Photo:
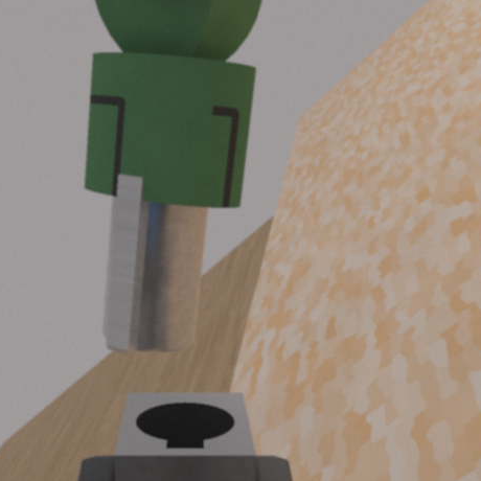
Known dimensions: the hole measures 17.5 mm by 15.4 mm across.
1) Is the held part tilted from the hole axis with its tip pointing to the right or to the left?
left

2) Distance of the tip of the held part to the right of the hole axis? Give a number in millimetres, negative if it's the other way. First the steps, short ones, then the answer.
Tip at (148,337), hole at (185,420)
Gap along the axis ≈ 14.4 mm
Pushed straight in, it lands at (149,429)
Its miss has a component of 35.8 px to the left
Scale that way ≈ 6.55 px/mm
Offset = 35.8 / 6.55 = 5.5 mm
Answer: -5.5

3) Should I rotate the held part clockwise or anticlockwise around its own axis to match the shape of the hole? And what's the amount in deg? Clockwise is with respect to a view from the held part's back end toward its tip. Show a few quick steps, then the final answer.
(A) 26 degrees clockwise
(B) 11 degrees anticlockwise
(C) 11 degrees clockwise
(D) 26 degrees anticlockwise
Across its tip, its midline runs from (111,328) to (187,347)
Matched to the hole, that would run from (104,333) to (191,342)
So it's rolled about 26° clockwise
Answer: D

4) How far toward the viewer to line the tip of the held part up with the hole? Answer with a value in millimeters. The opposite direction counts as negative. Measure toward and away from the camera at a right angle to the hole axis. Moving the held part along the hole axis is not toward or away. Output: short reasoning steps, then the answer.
Tip at (148,337), hole at (185,420)
Gap along the axis ≈ 14.4 mm
Pushed straight in, it lands at (149,429)
Its miss has a component of 8.5 px toward the viewer
Scale that way ≈ 2.64 px/mm
Offset = 8.5 / 2.64 = 3.2 mm
Answer: -3.2

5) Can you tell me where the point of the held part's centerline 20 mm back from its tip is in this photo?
(160,200)

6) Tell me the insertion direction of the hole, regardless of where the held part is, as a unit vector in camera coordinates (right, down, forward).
[0.00, 0.97, 0.23]

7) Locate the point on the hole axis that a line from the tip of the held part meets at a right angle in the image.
(185,331)
